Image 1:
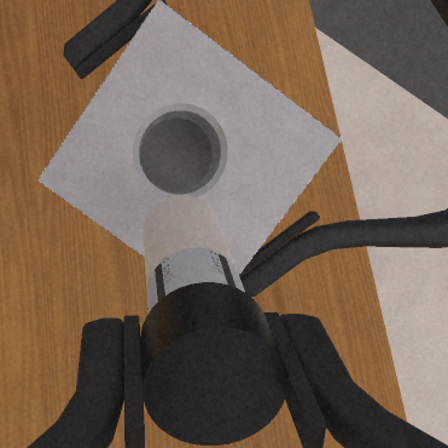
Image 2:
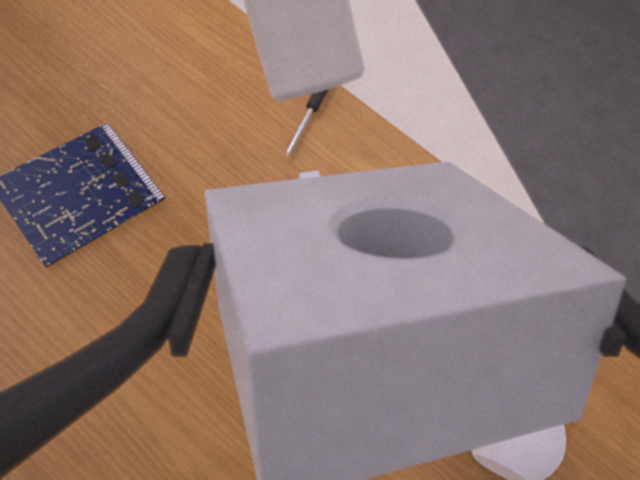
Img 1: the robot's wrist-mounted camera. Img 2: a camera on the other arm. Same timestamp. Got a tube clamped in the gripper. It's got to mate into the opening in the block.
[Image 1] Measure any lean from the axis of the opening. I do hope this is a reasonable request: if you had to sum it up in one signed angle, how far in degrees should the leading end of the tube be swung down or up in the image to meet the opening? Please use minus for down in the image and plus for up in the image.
-17°
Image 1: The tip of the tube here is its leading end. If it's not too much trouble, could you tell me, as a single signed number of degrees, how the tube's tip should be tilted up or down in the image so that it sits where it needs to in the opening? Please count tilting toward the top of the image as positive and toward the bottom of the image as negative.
-17°
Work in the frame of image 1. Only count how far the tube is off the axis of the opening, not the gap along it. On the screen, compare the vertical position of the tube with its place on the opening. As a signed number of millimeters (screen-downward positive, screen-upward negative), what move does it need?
-16 mm
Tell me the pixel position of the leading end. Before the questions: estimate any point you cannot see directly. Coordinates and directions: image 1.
(180, 230)
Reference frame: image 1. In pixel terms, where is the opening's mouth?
(180, 152)
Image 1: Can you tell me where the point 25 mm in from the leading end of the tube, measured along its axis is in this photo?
(192, 284)
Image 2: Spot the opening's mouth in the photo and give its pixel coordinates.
(395, 224)
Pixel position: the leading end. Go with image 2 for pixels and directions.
(319, 88)
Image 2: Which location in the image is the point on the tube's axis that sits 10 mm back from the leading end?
(303, 26)
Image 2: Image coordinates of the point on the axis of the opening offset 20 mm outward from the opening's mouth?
(403, 106)
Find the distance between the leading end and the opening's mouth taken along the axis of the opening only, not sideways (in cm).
2.0
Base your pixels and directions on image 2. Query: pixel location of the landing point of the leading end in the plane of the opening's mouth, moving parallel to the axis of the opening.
(320, 200)
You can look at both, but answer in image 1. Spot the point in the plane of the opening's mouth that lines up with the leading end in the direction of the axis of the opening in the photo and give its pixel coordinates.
(176, 222)
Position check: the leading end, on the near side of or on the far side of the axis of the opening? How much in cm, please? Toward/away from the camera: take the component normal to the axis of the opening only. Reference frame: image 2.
1.0 cm to the far side
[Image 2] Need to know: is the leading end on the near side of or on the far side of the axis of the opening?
far side
